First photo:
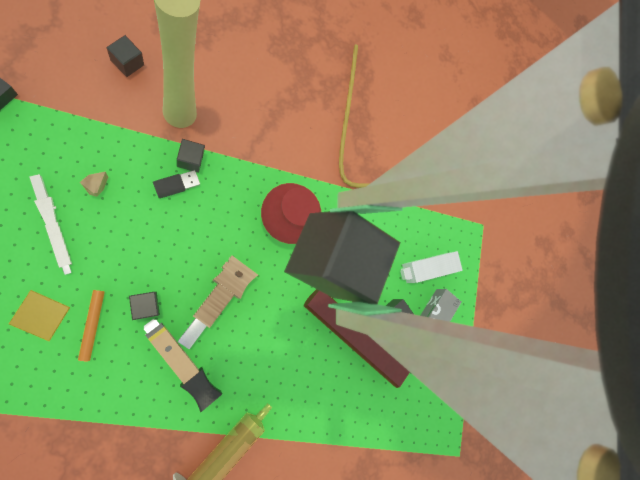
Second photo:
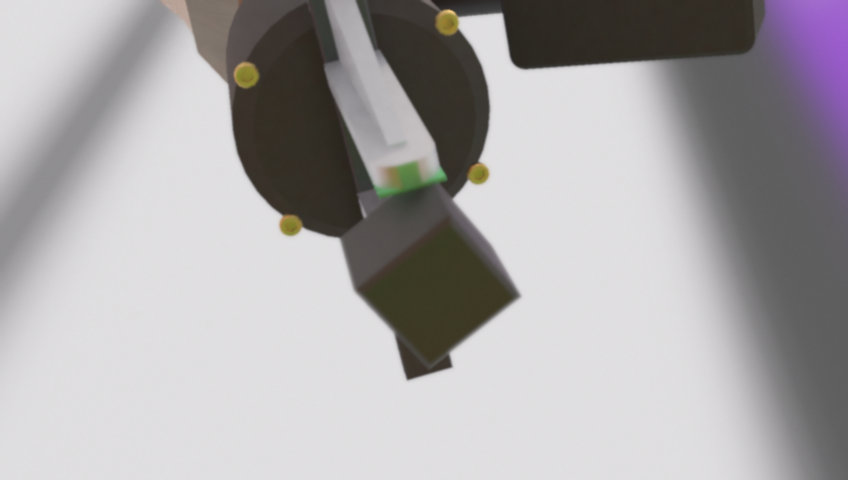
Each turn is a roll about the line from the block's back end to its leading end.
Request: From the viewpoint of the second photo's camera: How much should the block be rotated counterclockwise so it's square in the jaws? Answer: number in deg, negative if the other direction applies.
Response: -26

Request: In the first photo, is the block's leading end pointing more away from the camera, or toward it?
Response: Away

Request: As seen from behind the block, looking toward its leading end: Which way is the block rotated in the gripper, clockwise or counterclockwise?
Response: Clockwise

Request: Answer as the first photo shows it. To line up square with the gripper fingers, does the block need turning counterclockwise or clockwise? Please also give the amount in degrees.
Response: Counterclockwise, 26°

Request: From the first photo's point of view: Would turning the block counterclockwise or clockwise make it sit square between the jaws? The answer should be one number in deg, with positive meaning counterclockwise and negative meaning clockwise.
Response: 26
